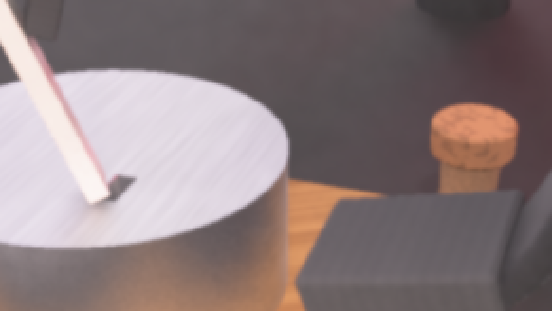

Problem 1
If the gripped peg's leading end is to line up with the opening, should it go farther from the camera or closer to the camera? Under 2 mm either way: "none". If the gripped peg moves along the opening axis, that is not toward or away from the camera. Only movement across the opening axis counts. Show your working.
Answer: Tip at [97, 187], opening at [116, 187]
Gap along the axis ≈ 1.1 mm
Pushed straight in, it lands at [97, 191]
Its miss has a component of 2.4 px closer to the camera
Scale that way ≈ 2.06 px/mm
Offset = 2.4 / 2.06 = 1.2 mm
Final answer: none

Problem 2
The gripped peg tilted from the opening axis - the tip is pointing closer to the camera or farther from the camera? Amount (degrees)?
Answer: Farther, 1 degree

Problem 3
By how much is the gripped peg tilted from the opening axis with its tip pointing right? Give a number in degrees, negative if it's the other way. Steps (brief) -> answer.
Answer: Tip at [97, 187]
30 mm back along its center line: [37, 76]
If it were straight, that would be at [83, 65]
The difference has a component of 47.3 px left
At about 4.74 px/mm, that's 47.3 / 4.74 = 10.0 mm
Its rear end leans asin(10.0 / 30) = 19° that way, so its tip points right
Final answer: +19

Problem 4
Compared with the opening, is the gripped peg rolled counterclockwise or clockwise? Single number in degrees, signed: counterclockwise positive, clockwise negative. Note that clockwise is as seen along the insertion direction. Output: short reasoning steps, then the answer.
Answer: Across its tip, its midline runs from [87, 191] to [107, 183]
Matched to the opening, that would run from [88, 188] to [106, 186]
So it's rolled about 31° counterclockwise
Final answer: +31

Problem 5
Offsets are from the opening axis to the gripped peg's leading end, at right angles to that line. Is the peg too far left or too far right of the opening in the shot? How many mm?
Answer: Left, 4.3 mm

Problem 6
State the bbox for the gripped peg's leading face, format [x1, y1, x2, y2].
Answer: [86, 171, 109, 203]

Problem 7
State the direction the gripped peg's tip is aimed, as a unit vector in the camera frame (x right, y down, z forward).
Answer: [0.30, 0.73, 0.61]
